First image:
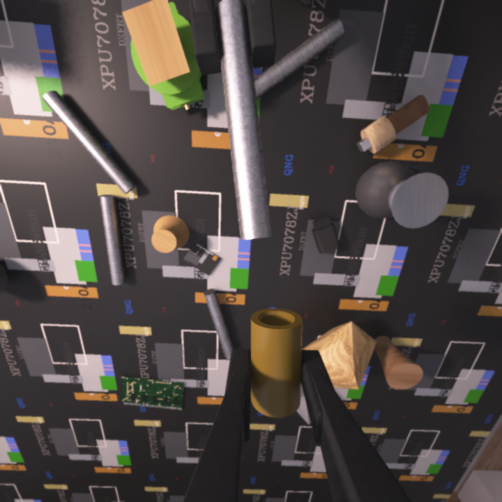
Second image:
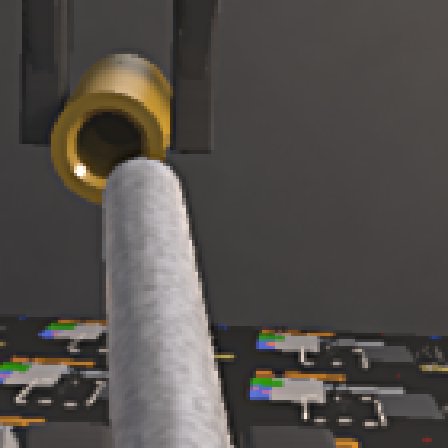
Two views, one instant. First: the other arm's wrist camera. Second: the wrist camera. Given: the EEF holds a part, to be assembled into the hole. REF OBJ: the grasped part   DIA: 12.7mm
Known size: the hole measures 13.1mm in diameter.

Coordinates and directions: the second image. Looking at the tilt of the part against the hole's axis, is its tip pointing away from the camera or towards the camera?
Towards
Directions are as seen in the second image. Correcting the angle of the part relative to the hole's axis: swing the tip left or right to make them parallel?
Right
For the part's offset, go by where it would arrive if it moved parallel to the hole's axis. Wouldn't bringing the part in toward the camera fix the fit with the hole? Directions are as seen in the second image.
No
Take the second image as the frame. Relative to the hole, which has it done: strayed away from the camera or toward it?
toward
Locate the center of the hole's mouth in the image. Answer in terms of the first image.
[276, 317]
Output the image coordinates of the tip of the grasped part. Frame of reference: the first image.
[256, 238]
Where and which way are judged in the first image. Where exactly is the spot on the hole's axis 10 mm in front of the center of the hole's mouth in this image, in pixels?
[276, 295]
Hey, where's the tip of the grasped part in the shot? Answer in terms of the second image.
[142, 196]
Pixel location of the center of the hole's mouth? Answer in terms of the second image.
[107, 148]
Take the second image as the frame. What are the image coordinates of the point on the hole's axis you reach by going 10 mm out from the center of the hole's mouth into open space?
[102, 162]
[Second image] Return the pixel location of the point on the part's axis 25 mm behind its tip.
[150, 269]
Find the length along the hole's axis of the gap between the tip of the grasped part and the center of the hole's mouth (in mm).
34.6
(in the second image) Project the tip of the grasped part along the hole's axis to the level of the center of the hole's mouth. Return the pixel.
[153, 140]
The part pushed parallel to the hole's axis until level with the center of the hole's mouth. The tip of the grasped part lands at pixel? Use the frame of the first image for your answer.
[256, 319]
